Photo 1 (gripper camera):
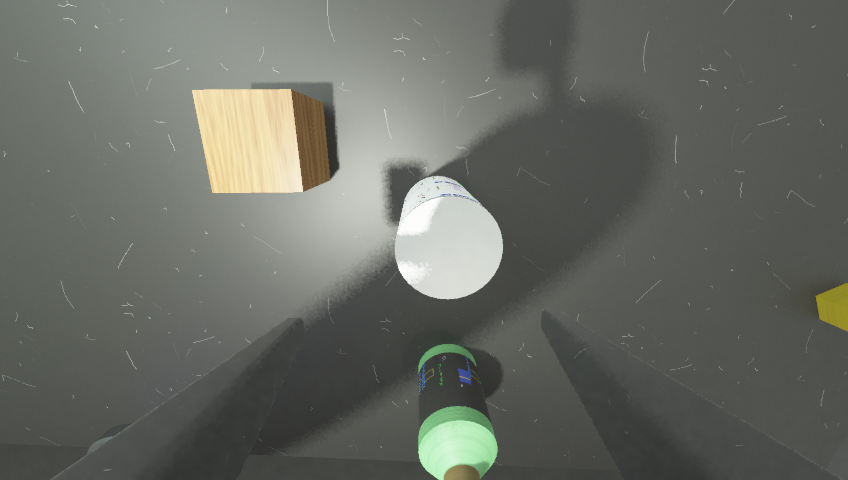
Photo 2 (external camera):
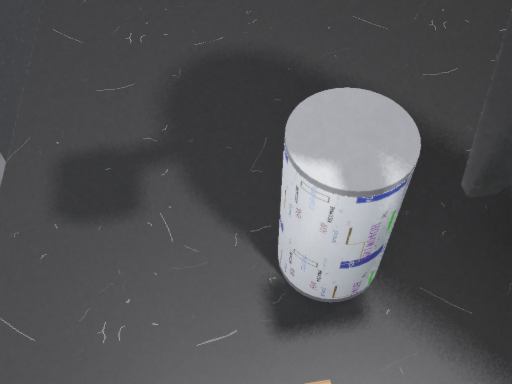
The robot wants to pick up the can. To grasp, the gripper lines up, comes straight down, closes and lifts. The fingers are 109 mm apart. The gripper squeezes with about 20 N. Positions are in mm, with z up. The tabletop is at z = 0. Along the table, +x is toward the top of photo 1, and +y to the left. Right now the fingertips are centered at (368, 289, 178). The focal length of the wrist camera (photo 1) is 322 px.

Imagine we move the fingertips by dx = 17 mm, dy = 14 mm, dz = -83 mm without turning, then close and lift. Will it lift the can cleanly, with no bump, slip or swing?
No
